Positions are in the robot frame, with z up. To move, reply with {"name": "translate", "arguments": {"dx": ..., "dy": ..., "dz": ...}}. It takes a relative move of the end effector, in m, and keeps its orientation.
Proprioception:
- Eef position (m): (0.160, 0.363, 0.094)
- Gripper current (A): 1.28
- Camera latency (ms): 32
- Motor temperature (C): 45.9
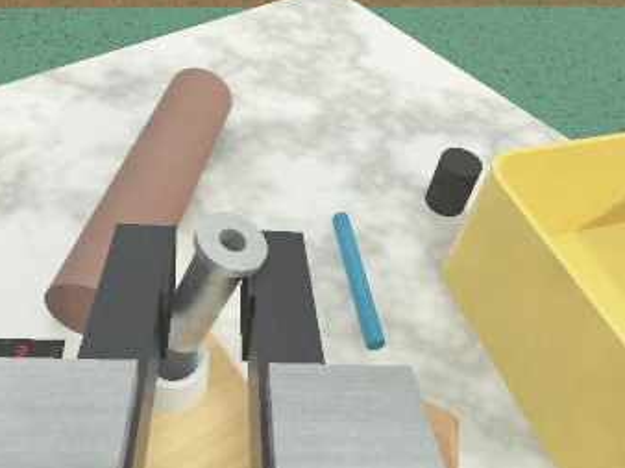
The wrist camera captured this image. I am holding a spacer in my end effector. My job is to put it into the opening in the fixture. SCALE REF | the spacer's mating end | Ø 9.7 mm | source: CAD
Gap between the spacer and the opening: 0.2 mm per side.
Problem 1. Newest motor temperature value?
45.9 C

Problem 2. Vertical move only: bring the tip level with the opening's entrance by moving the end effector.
{"name": "translate", "arguments": {"dx": 0.000, "dy": 0.000, "dz": -0.010}}

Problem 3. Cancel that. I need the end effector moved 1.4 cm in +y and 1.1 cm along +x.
{"name": "translate", "arguments": {"dx": 0.011, "dy": 0.014, "dz": 0.000}}
